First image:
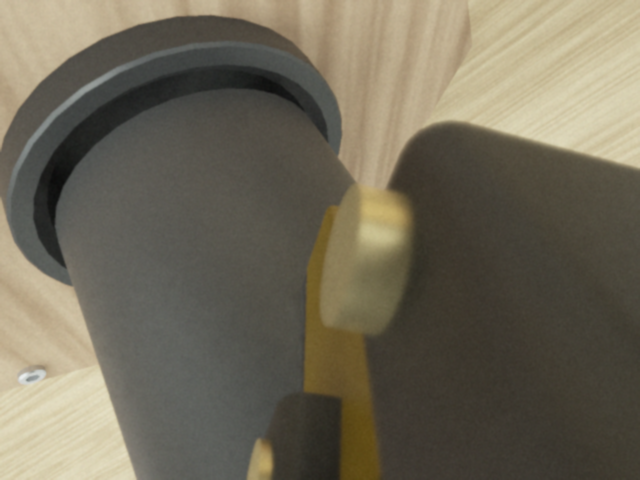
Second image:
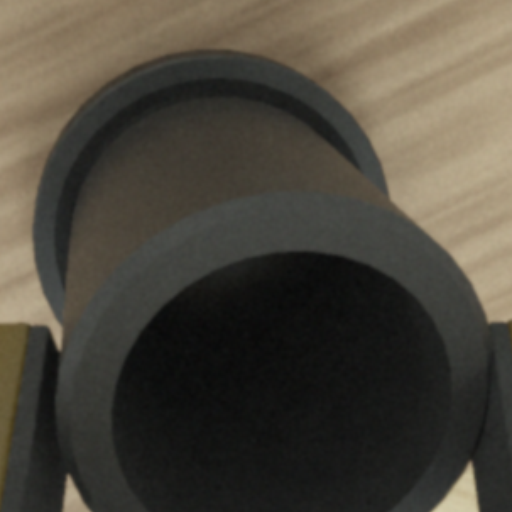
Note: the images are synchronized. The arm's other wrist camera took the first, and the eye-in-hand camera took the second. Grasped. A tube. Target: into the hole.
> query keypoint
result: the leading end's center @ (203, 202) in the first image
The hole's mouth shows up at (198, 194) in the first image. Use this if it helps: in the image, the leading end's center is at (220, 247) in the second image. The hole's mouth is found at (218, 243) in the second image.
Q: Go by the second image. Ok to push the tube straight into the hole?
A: Yes. It's lined up and straight, so guide it straight in.
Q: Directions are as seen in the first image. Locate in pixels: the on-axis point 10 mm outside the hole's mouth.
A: (224, 244)
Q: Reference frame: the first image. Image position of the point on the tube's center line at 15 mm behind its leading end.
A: (244, 282)
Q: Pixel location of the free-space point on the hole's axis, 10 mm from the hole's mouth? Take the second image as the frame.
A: (228, 268)
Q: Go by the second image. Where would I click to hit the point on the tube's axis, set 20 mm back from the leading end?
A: (242, 302)
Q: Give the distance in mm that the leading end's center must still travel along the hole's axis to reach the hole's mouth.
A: 1.7 mm
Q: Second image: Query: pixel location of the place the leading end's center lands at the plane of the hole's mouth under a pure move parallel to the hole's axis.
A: (218, 243)
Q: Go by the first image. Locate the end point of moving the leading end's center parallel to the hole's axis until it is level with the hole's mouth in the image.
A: (198, 194)
